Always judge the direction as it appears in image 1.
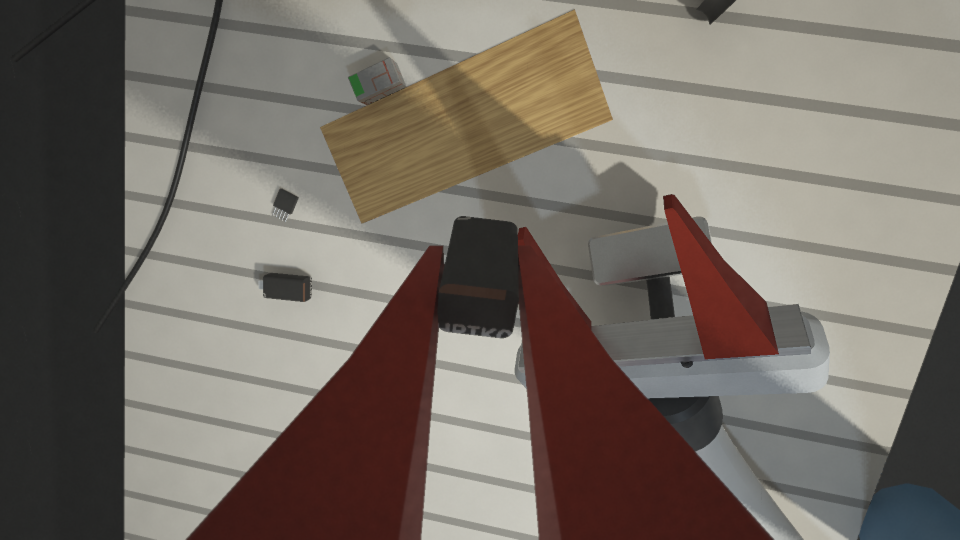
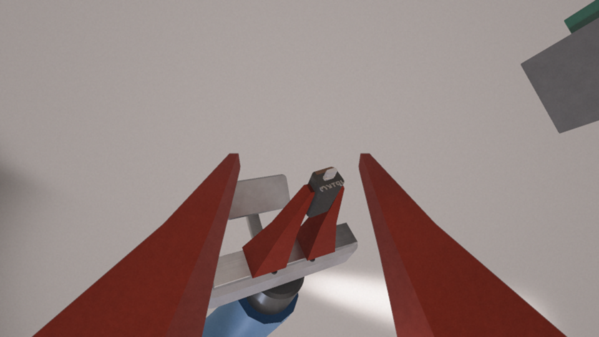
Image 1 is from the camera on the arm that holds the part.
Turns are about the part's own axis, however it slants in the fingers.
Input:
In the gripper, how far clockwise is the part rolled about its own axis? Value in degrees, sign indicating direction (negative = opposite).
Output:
+6
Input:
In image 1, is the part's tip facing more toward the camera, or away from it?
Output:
away
